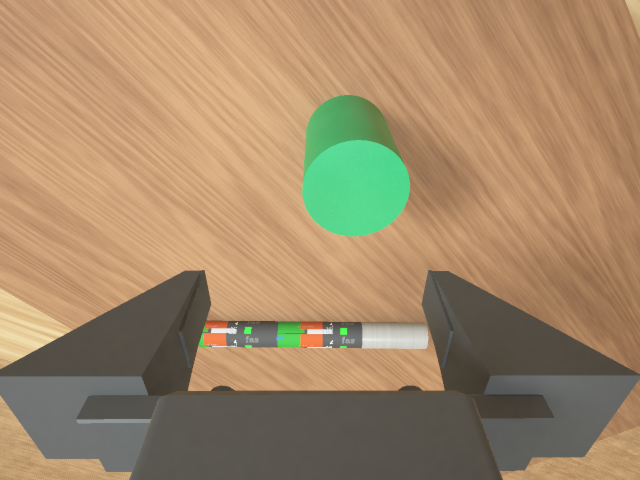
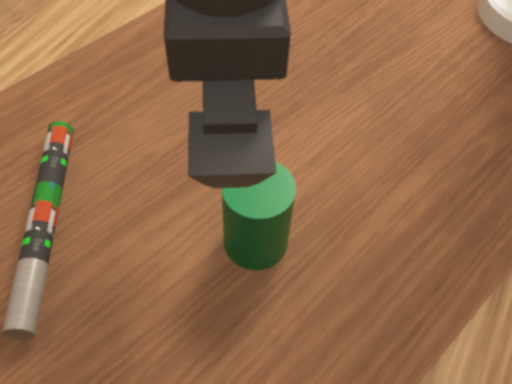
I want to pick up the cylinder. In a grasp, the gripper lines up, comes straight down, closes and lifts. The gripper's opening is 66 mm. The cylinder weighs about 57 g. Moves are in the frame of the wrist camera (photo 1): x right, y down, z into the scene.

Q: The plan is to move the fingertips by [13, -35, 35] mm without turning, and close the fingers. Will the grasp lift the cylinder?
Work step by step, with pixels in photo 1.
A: Open fingertips: [266, 186] and [434, 186]
Their height above the table: 41 mm
Way in: clear.
The fingers overlap it by 14 mm from their tips.
Width at the pads: 37 mm
Once gripped, the pads press on it head-on.
Weight: about 57 g
Center of mass: [350, 160], 5 mm horizontally from the middle of where it's gripped
The pads can hold that.
Answer: Yes
